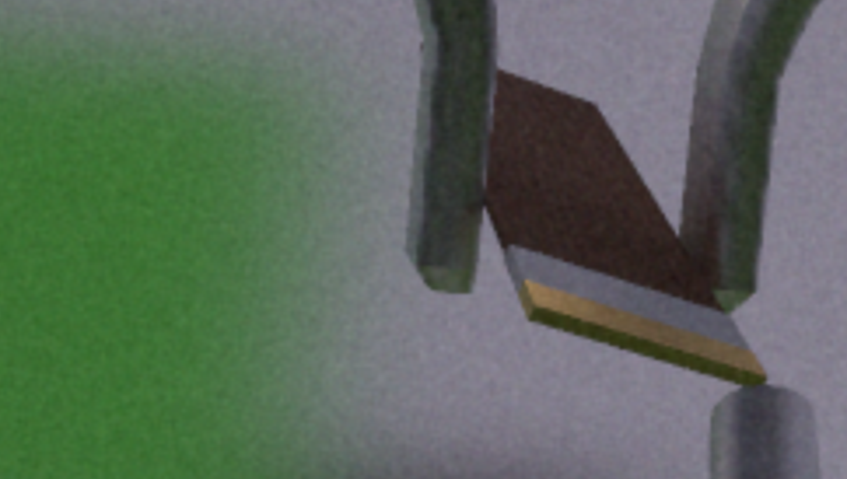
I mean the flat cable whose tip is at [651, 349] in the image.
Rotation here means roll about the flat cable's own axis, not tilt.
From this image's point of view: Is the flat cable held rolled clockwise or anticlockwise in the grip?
Clockwise

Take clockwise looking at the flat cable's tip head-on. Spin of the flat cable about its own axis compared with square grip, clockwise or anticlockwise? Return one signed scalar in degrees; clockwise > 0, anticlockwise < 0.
+15

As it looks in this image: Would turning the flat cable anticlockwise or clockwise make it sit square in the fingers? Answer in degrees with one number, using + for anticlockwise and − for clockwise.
+15

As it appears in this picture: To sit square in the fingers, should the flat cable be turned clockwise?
No
